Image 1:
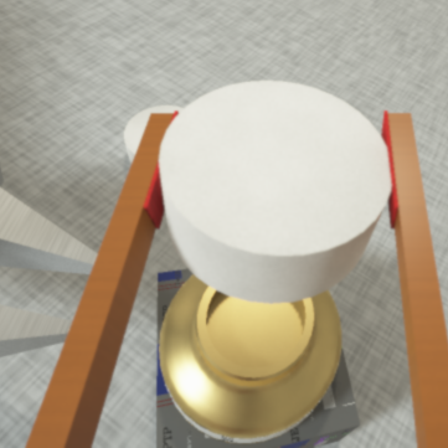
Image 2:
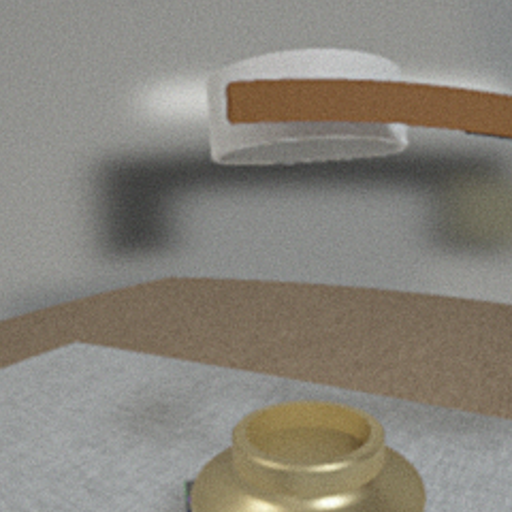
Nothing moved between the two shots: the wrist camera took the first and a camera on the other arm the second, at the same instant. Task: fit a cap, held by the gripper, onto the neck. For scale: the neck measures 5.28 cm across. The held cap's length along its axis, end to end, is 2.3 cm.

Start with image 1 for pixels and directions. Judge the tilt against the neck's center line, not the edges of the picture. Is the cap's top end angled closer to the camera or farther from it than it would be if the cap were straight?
It's angled farther from the camera.
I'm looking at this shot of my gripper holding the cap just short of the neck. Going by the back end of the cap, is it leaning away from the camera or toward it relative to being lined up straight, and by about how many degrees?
Away from the camera, 3°
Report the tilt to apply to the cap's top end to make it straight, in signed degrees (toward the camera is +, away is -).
+3°
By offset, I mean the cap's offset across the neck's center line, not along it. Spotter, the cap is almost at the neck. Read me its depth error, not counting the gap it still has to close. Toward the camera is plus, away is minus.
+1.4 mm
